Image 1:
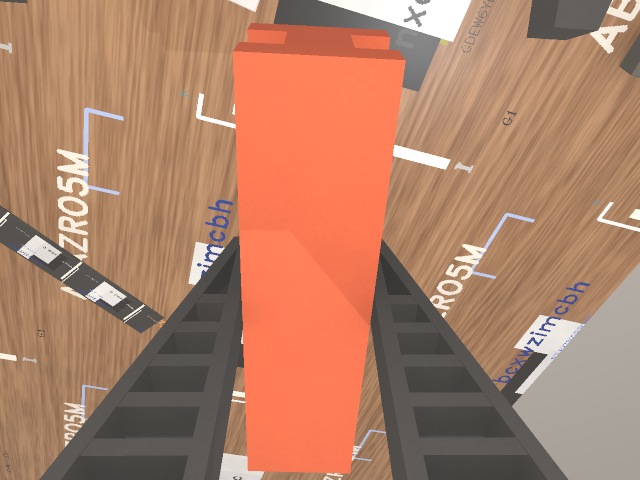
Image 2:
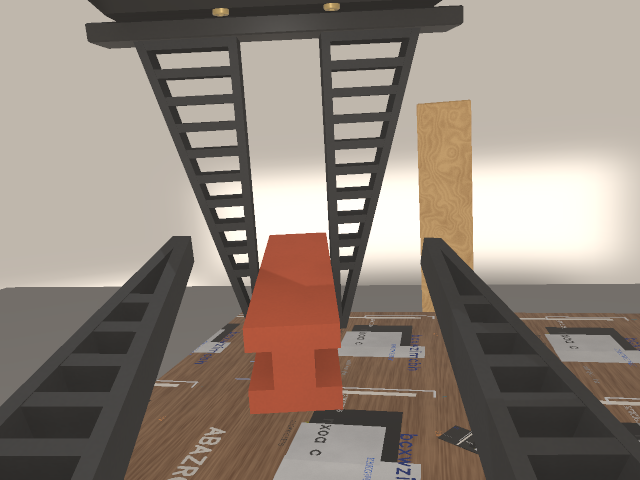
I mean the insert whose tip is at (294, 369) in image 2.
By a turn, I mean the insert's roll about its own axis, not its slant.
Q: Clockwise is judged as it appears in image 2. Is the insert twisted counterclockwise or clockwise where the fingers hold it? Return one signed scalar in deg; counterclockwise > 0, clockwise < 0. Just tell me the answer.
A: 0
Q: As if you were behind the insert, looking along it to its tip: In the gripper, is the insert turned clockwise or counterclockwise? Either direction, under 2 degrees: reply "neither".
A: neither
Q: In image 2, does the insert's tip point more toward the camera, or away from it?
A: toward
